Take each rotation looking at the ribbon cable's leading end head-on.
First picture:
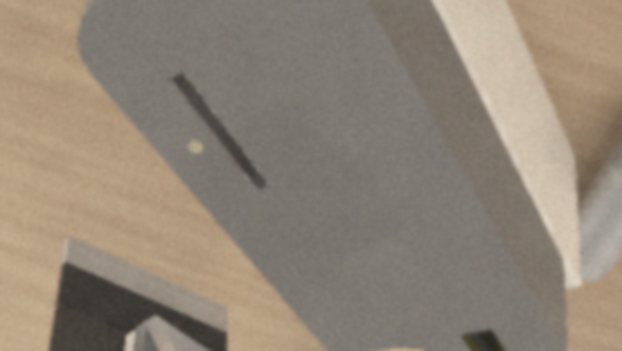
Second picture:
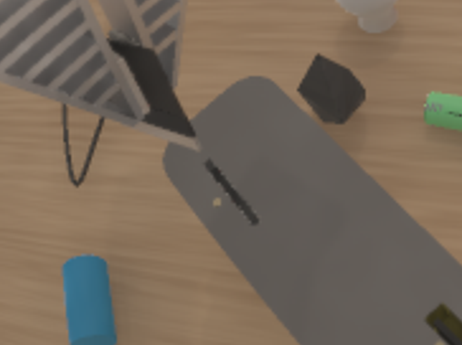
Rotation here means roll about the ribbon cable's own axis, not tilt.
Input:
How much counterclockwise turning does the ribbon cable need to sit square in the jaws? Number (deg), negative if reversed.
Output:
+13
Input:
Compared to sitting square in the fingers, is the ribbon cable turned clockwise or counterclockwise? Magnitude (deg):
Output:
13° clockwise
